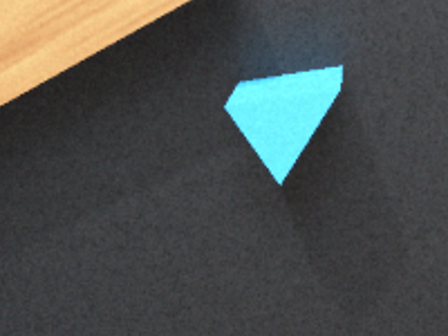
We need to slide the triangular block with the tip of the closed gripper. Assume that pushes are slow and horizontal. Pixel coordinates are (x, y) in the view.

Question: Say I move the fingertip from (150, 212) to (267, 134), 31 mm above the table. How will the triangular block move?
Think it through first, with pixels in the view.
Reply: In the view, it goes mostly right.
The center of mass is at (285, 114). Projected to the push's height, it's at (282, 124).
The push's line passes through the center of mass.
Pushing right, through the center of mass, slides it with almost no turn.
Answer: It slides along with almost no turn.
